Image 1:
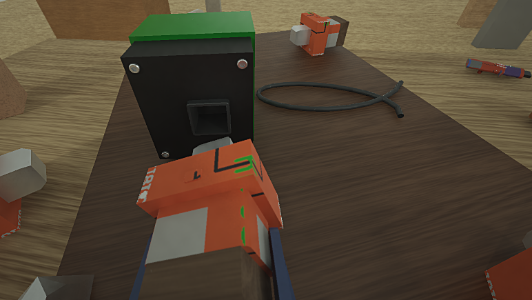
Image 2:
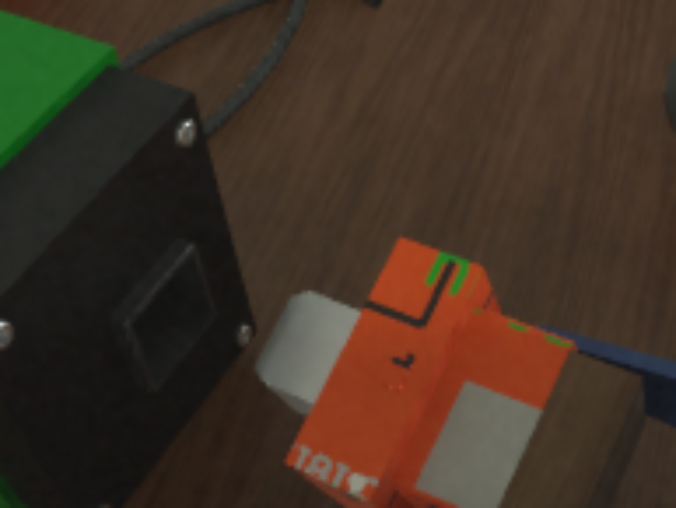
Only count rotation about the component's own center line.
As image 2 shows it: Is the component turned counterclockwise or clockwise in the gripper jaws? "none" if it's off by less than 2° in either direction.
Counterclockwise
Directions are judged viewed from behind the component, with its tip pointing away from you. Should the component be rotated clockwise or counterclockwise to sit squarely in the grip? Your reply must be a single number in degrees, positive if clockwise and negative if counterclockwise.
19
